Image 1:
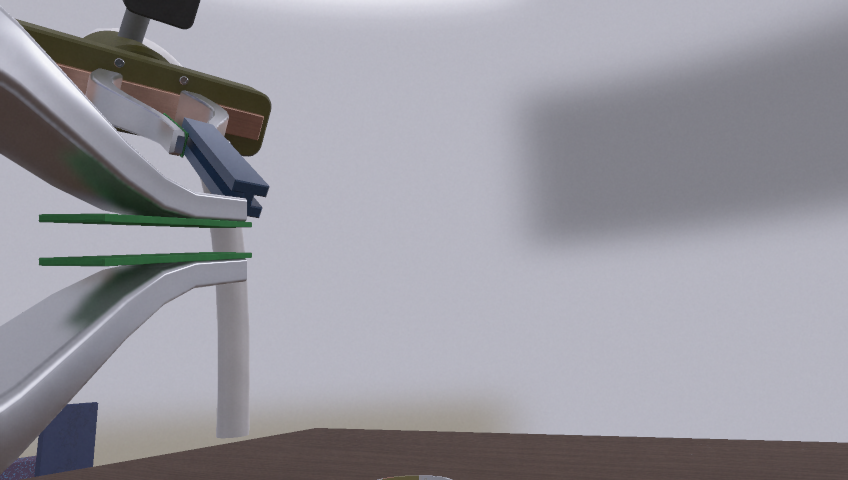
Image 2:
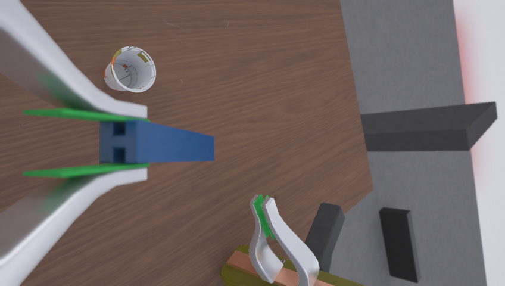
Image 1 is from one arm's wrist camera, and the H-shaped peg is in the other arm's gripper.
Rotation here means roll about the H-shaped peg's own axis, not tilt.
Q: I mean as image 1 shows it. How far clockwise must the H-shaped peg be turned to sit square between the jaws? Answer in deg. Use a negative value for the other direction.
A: -1
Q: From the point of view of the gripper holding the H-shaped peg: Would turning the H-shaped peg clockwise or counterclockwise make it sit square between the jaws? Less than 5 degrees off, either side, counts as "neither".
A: neither
